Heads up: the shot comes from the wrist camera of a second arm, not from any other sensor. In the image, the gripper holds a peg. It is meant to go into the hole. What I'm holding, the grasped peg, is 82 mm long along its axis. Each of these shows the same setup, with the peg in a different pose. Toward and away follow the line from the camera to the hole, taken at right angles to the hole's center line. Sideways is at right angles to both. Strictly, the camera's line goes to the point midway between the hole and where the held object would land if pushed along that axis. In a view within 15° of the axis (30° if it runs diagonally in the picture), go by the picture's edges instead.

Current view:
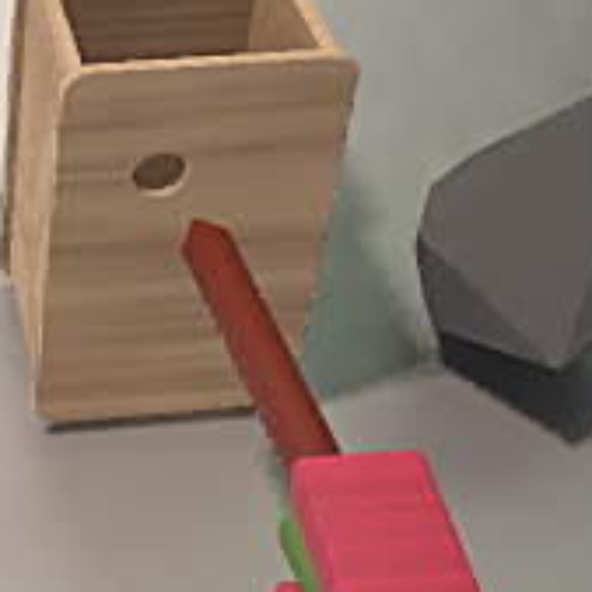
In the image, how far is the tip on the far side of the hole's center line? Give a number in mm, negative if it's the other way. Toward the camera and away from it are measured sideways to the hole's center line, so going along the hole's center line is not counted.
+3.5

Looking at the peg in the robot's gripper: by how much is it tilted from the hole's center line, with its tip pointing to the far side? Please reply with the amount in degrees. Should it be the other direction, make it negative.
-2.1
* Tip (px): (196, 222)

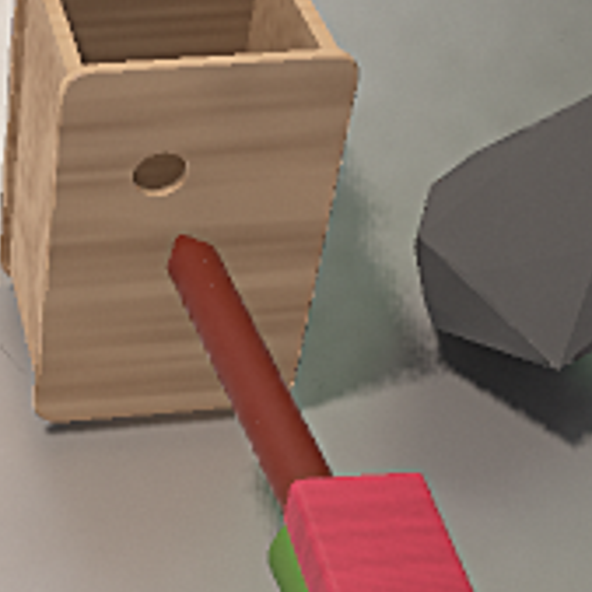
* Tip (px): (181, 239)

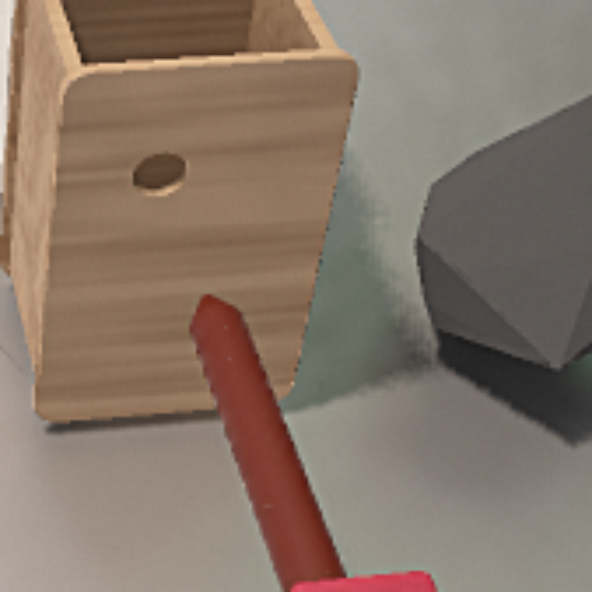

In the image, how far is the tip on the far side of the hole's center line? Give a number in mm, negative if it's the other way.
0.0

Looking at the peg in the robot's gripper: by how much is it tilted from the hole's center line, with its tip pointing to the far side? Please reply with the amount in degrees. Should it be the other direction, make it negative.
0.0
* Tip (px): (207, 299)

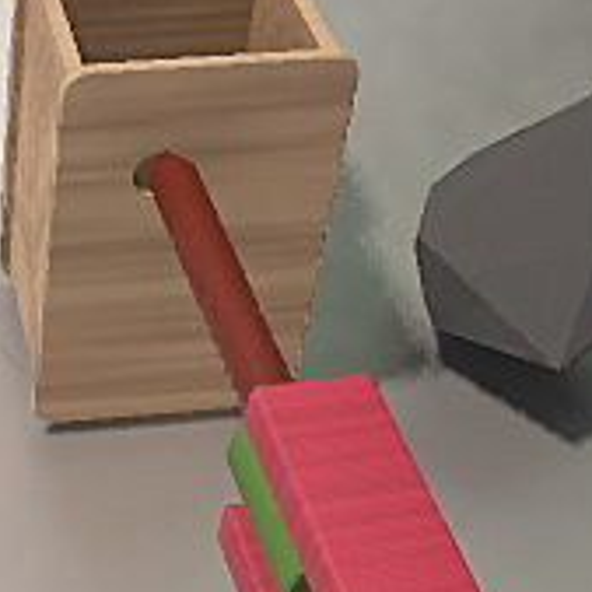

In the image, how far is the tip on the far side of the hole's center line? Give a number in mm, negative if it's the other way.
-4.4

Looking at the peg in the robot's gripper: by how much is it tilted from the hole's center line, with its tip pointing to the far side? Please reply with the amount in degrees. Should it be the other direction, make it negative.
-3.8
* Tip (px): (163, 155)

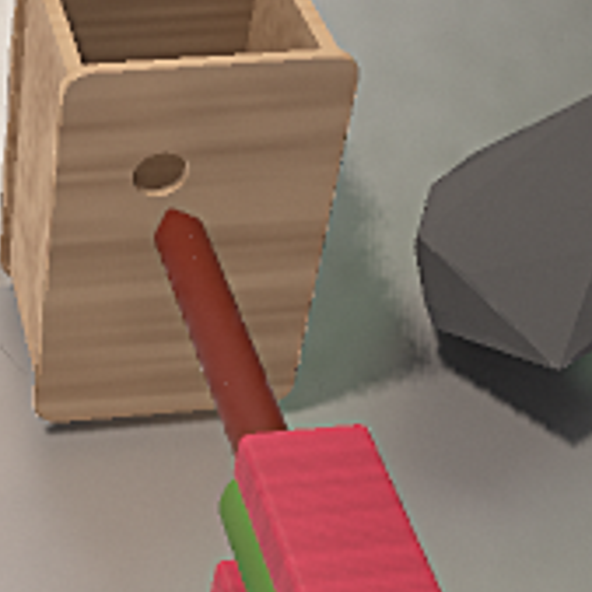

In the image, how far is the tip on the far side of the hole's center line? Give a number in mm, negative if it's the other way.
+1.3

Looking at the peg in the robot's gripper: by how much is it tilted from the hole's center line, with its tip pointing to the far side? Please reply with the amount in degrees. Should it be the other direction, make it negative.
+1.6
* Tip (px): (171, 213)

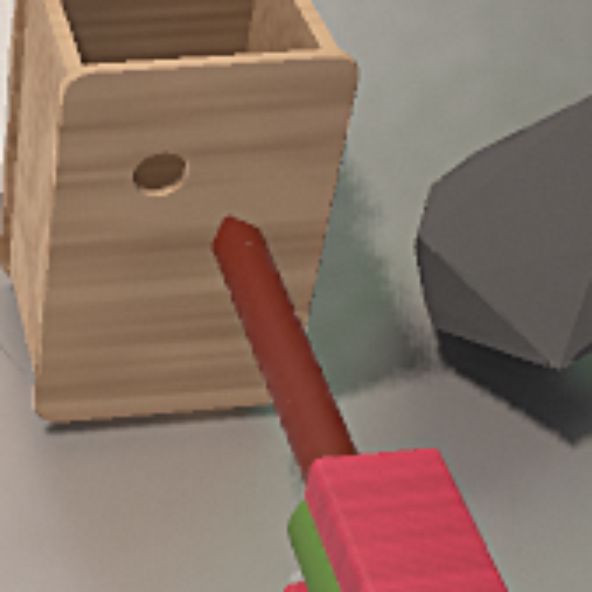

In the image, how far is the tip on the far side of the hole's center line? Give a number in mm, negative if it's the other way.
+4.0

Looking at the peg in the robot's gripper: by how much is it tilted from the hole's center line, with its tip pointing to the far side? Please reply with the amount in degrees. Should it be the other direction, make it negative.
0.0
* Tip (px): (228, 220)

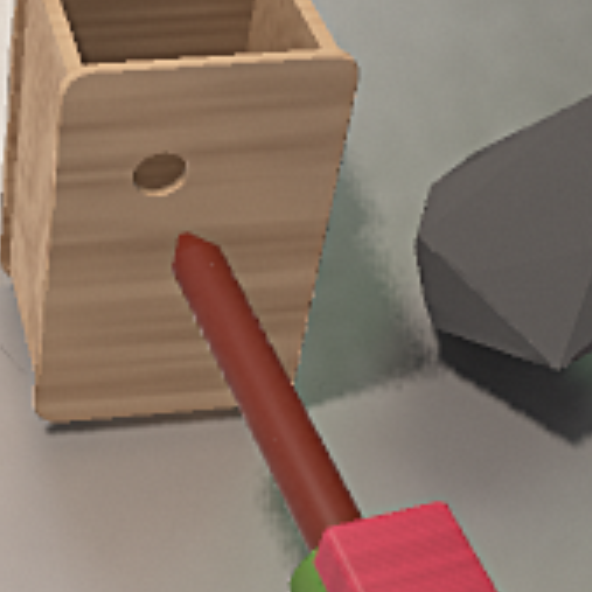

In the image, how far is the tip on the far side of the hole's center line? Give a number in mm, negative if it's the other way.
-3.9

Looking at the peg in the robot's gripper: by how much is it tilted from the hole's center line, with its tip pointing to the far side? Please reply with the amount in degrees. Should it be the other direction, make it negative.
-8.0
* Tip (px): (184, 236)

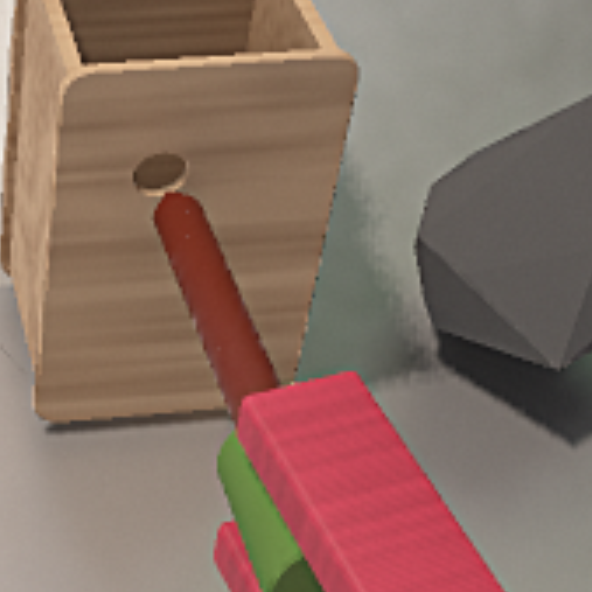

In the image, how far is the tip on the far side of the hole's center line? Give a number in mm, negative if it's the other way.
+4.3

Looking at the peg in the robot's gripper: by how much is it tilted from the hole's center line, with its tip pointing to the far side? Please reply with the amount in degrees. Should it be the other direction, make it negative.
+3.8
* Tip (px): (169, 195)
